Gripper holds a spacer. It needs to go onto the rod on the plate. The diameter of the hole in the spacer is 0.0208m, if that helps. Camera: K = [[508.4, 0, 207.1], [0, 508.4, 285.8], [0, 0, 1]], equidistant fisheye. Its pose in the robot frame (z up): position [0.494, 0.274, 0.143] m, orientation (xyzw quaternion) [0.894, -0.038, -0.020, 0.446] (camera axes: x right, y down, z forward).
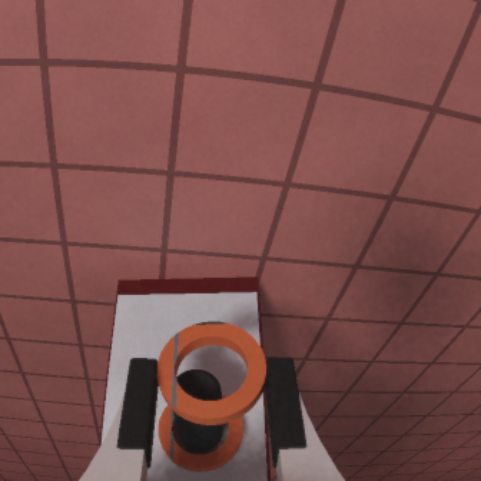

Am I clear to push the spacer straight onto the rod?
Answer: Not yet. Swing the spacer's rear end 2.1 deg right, pivoting on its leading end. Shift the spacer 5.6 mm left. Then push it straight on.
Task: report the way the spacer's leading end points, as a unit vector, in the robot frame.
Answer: [-0.01, -1.00, 0.00]
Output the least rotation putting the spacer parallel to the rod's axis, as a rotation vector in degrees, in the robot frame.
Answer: [0, 0, -2]
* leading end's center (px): (212, 375)
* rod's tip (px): (194, 389)
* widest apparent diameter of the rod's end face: 42 px
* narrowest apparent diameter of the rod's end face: 37 px
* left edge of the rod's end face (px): (174, 391)
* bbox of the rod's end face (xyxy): [174, 371, 215, 408]
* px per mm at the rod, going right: 3.2
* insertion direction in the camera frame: [0.04, 0.60, 0.80]
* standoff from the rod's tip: 9.8 mm
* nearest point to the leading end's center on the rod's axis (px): (192, 375)
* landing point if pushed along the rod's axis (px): (213, 390)
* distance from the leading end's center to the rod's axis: 5.7 mm
